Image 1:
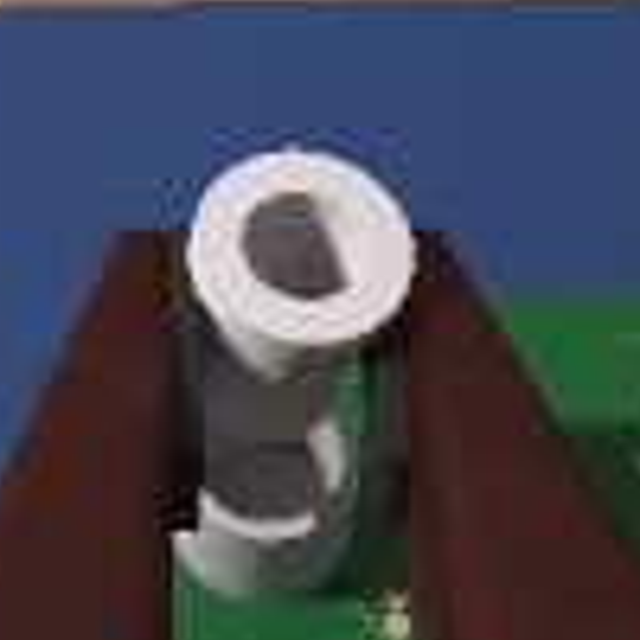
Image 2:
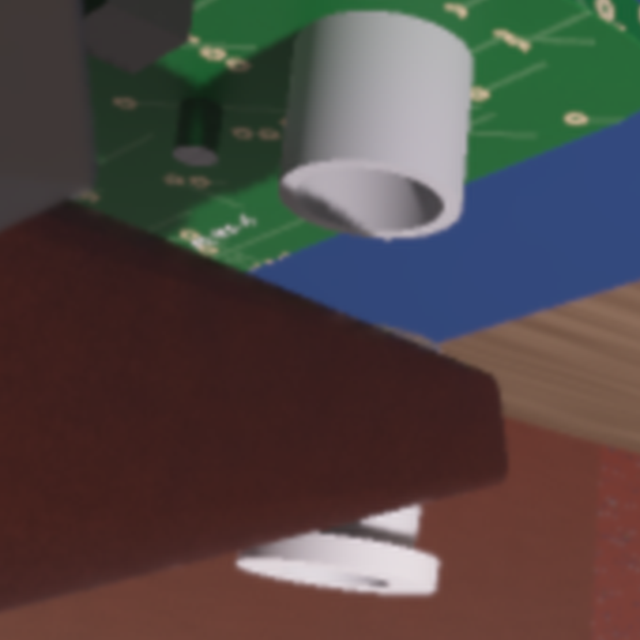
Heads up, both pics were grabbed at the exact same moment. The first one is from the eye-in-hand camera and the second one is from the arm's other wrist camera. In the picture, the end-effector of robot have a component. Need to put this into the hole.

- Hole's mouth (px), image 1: [267, 452]
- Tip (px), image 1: [262, 374]
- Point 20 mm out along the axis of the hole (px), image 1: [279, 322]
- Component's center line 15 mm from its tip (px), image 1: [297, 263]
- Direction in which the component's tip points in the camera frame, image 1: [-0.11, 0.54, 0.83]
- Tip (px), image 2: [370, 341]
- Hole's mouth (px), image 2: [369, 201]
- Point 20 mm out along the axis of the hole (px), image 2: [344, 459]
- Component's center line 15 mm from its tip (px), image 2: [340, 545]
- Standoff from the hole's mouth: 11.0 mm
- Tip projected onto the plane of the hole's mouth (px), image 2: [383, 201]
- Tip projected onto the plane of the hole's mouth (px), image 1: [256, 443]

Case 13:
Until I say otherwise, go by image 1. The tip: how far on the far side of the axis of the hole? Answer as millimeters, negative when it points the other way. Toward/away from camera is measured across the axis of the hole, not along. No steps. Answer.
+0.6

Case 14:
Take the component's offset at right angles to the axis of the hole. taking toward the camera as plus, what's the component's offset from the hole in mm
-0.6 mm

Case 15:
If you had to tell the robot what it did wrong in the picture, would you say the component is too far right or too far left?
I'd say it's too far left.
